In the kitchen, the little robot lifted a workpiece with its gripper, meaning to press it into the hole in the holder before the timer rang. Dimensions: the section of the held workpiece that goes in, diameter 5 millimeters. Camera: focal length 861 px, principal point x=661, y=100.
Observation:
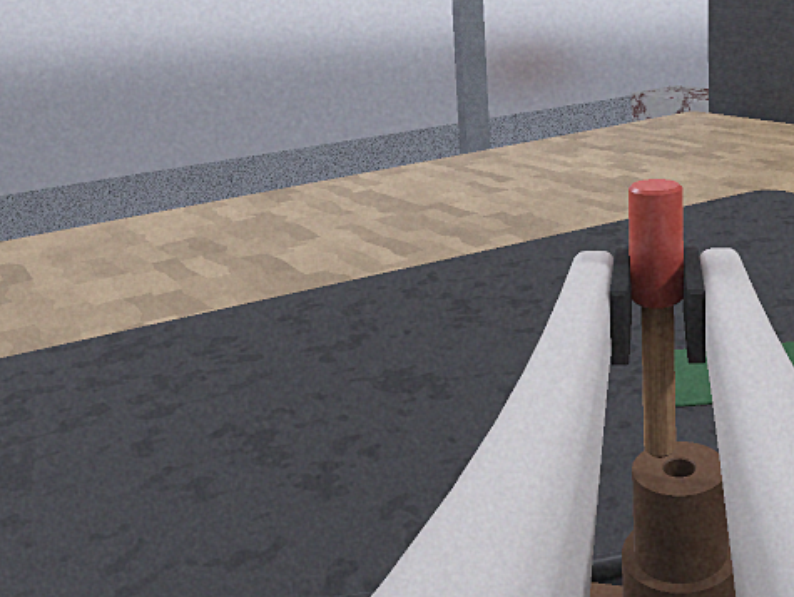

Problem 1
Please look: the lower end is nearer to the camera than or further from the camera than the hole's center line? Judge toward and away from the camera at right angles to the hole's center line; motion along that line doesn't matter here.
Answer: Nearer
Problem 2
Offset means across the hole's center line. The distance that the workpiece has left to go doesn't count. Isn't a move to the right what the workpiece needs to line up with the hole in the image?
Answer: Yes
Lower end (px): x=660, y=451
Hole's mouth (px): x=679, y=467
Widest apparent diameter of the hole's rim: 32 px
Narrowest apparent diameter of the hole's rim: 18 px
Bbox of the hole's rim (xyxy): [663, 458, 695, 476]
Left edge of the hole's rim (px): x=663, y=467
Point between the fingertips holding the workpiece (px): x=657, y=279
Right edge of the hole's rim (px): x=695, y=466
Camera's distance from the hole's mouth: 15.1 cm
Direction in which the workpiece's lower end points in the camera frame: [0.02, 0.99, 0.15]
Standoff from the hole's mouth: 4.6 mm
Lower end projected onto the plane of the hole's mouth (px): x=660, y=479
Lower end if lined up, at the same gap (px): x=678, y=440
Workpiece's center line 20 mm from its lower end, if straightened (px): x=657, y=330
